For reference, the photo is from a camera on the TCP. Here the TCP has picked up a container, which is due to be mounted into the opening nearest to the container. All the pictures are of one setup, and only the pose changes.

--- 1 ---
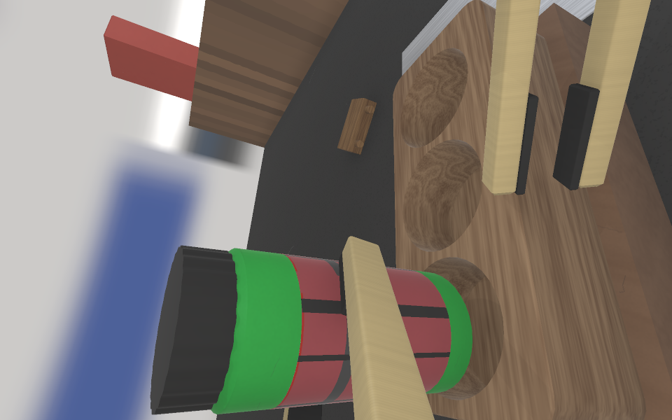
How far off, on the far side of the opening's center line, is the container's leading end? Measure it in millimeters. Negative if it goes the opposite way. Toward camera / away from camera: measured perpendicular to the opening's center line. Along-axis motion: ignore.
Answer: 5.0
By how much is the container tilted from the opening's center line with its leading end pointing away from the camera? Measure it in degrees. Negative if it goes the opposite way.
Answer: 6
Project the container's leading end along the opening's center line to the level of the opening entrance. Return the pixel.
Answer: (437, 330)

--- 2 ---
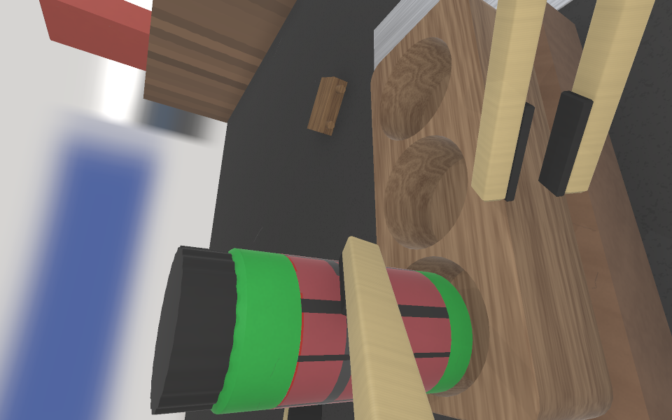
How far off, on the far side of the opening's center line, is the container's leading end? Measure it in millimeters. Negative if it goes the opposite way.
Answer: 1.1
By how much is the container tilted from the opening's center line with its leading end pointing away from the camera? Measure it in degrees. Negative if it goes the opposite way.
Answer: 0
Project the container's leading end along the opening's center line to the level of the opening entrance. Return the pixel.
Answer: (429, 329)

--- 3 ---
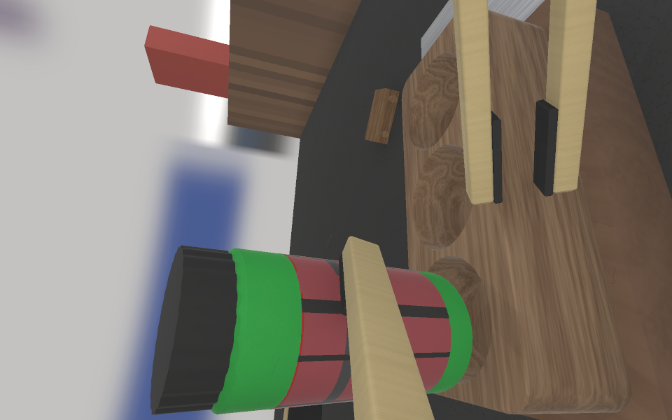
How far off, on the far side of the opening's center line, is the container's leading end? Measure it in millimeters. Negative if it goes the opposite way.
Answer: -7.4
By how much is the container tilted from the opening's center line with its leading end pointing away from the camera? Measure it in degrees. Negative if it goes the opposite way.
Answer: 13
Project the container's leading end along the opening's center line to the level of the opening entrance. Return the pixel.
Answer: (460, 330)

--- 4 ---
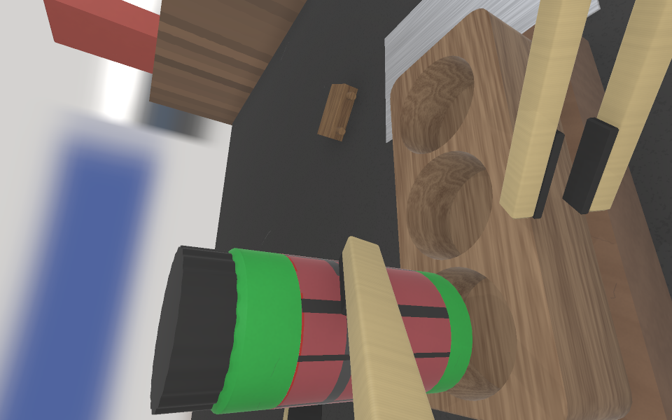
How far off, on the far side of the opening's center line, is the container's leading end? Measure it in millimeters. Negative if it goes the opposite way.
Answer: 0.0
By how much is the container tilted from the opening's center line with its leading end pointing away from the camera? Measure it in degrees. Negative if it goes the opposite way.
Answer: 0
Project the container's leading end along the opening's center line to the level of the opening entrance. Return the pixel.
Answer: (457, 329)

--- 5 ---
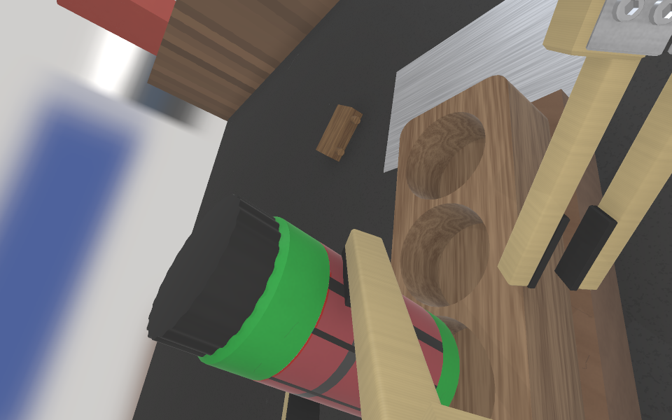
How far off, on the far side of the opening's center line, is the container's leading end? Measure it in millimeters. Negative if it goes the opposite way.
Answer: -3.5
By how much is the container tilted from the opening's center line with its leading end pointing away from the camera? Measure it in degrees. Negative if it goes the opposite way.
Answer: 4
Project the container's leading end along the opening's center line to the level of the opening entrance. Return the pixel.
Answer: (444, 371)

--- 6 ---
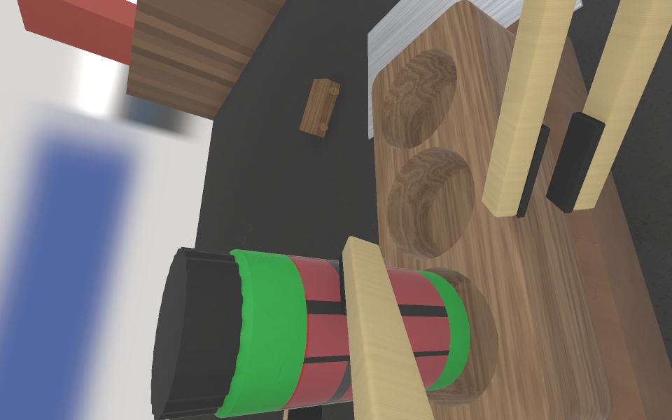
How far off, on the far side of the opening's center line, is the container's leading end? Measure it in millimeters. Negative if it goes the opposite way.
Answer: 1.6
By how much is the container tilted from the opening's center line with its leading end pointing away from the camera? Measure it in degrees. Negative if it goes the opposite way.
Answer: 0
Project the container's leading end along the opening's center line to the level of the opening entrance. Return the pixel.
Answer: (433, 327)
